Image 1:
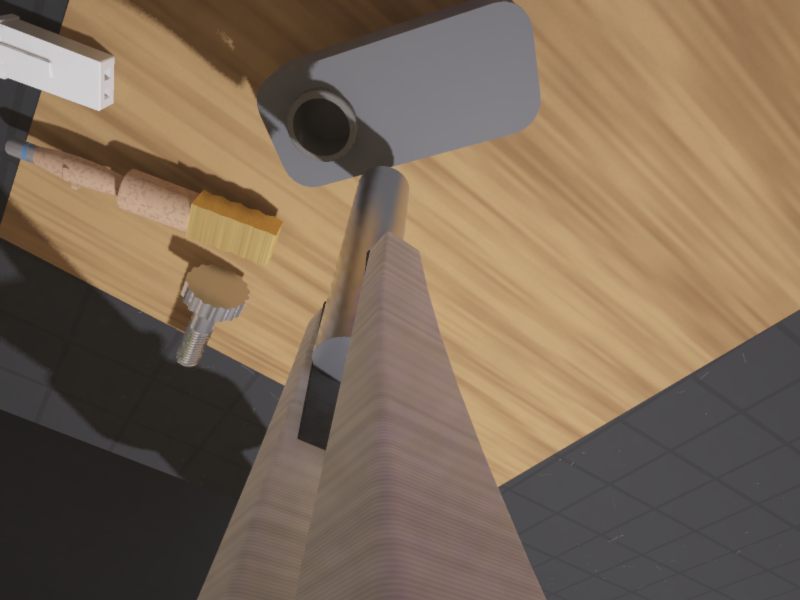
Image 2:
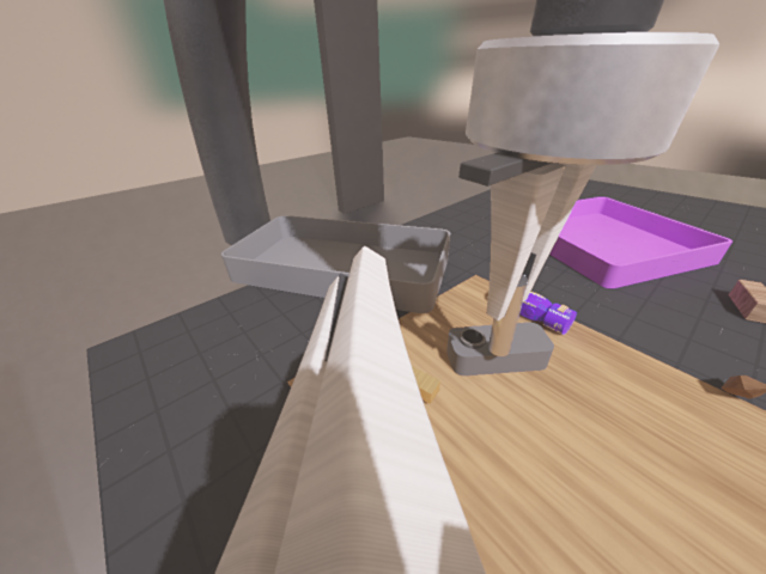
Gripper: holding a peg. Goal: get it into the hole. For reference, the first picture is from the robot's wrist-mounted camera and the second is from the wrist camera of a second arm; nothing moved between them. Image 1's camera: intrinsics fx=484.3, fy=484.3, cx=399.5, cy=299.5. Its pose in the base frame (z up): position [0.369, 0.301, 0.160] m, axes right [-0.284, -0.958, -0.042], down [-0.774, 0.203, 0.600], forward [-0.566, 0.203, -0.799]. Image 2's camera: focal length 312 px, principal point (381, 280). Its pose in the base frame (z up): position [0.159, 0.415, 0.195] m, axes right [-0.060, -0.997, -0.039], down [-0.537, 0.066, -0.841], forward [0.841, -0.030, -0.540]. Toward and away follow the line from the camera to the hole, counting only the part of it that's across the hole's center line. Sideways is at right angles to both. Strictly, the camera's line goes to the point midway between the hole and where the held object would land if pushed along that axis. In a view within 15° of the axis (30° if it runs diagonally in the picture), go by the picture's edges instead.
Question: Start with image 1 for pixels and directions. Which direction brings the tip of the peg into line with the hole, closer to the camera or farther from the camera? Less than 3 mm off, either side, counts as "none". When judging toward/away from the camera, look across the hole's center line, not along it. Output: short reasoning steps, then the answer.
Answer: Image 1: tip at (383, 189), hole at (321, 128)
Image 2: tip at (499, 347), hole at (472, 336)
Let g be the gap along the axis, d the offset away from image 1's camera, and s the offset to the right in image 1
s ≈ 21.8 mm
In image 1 it looks 5.3 mm out along the axis: 0.35 g + 0.91 d - 0.2 s = 5.3
In image 2 it looks -4.3 mm out along the axis: 0.75 g - 0.64 d - 0.16 s = -4.3
Solving: g = 6.0 mm, d = 8.3 mm
Answer: Closer
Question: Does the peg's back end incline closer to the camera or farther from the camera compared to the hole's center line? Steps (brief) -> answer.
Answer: If it were straight, the peg would be seen about 24° from end-on
It's seen about 32° from end-on
Its back end leans 32 - 24 = 8° farther from the camera, so its tip points closer to the camera
Answer: Farther
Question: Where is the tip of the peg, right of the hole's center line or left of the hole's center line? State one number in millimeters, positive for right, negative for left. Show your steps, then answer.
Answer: Tip at (383, 189), hole at (321, 128)
Gap along the axis ≈ 6.0 mm
Pushed straight in, it lands at (385, 181)
Its miss has a component of 77.0 px right
Scale that way ≈ 3.54 px/mm
Offset = 77.0 / 3.54 = 21.8 mm
Answer: 21.8
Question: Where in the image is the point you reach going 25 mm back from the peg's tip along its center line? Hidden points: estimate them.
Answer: (373, 242)
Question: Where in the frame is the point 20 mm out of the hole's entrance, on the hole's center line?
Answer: (307, 154)
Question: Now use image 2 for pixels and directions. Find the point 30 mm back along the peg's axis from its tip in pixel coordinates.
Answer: (505, 318)
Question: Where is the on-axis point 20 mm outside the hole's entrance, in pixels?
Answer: (475, 316)
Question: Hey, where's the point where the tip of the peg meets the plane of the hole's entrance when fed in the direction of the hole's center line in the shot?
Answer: (497, 353)
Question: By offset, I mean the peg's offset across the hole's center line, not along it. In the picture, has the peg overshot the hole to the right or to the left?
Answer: It has overshot to the right.
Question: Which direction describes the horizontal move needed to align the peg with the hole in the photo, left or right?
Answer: Left
